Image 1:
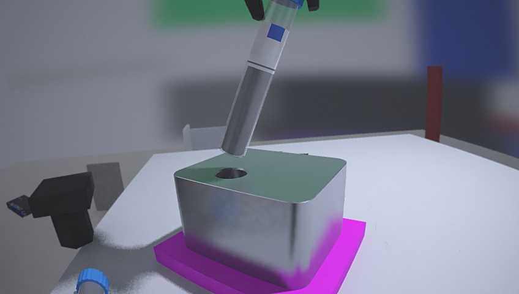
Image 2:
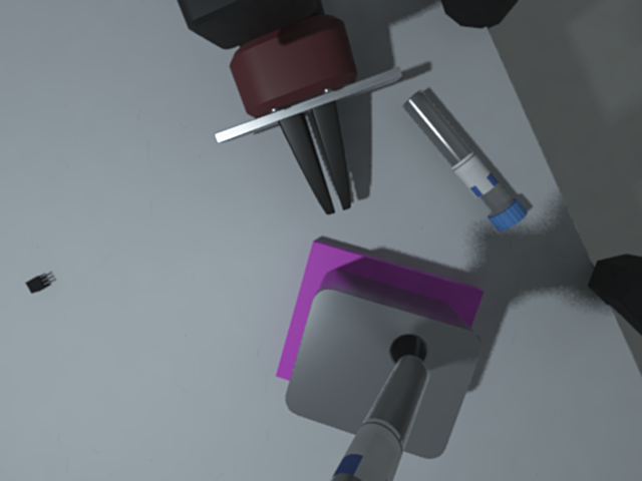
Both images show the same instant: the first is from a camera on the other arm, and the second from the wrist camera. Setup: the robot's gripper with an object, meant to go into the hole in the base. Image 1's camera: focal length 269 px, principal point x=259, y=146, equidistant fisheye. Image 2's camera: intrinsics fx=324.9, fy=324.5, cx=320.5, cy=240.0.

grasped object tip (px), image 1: x=231, y=152
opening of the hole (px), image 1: x=231, y=172
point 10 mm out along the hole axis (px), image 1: x=230, y=158
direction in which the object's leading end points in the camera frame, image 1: [-0.33, 0.90, 0.28]
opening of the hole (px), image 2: x=408, y=352
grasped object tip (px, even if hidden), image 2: x=413, y=369
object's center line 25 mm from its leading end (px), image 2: x=401, y=394
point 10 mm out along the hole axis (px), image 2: x=411, y=360
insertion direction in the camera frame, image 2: [0.11, -0.11, 0.99]
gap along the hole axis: 13.5 mm
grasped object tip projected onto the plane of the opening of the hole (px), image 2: x=409, y=358
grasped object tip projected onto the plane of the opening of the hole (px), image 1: x=233, y=170

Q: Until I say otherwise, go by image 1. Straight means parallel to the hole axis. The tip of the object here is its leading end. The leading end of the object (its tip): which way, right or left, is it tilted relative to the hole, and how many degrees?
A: Left, 21.1°

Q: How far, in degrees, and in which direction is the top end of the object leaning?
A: 21.1° to the right

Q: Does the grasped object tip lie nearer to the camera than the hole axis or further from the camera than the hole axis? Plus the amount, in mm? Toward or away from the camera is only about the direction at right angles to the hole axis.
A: 4.0 mm further

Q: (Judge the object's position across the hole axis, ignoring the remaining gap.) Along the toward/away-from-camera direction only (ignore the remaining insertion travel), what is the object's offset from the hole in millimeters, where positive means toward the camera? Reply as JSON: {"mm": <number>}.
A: {"mm": -4.0}

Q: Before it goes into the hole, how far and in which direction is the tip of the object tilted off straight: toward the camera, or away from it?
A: 6.3° away from the camera

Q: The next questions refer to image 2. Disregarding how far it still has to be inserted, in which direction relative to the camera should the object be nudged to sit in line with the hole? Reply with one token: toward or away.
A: toward

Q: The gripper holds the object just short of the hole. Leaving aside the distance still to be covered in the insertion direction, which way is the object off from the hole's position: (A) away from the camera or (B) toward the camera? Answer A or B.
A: A
